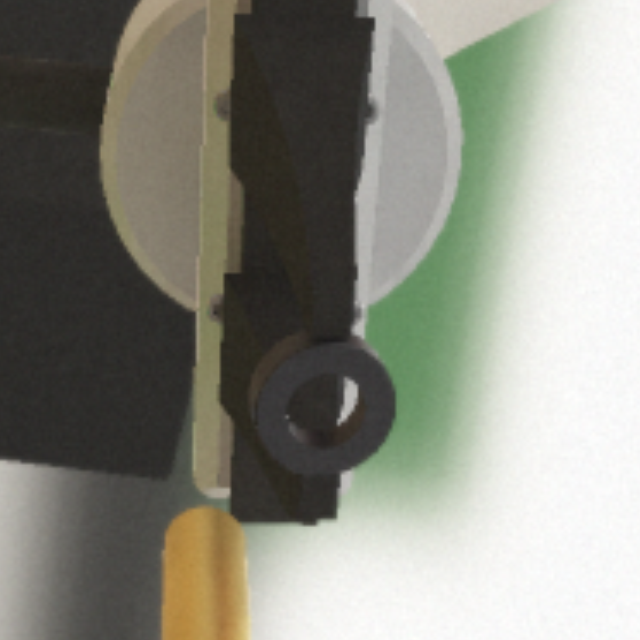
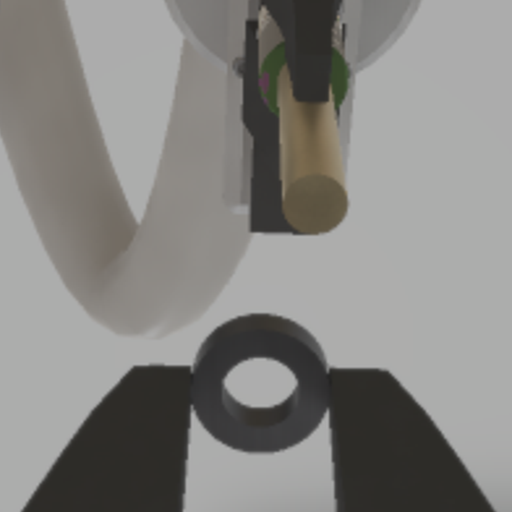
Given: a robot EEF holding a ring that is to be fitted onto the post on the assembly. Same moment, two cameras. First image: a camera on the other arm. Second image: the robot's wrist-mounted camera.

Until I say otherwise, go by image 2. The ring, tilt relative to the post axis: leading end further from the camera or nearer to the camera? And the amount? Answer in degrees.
Further, 6 degrees
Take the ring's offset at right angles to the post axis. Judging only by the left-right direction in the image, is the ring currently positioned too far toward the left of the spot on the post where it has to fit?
Yes
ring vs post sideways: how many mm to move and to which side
8.4 mm, right
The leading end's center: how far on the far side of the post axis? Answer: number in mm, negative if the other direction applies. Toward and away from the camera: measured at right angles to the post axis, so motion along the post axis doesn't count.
14.3
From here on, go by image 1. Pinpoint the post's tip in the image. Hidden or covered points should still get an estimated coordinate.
(205, 543)
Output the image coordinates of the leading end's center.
(326, 411)
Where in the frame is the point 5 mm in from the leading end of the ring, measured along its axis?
(319, 396)
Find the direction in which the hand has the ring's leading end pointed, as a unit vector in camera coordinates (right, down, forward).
[0.10, 0.52, -0.85]
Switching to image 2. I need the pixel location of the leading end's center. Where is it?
(260, 374)
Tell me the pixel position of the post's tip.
(315, 204)
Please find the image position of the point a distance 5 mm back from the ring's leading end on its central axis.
(260, 391)
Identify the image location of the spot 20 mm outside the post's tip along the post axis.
(321, 269)
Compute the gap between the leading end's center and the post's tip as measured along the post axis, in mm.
21.6 mm
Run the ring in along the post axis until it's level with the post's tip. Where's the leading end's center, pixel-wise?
(260, 296)
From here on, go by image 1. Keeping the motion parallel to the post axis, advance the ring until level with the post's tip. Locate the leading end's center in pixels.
(339, 487)
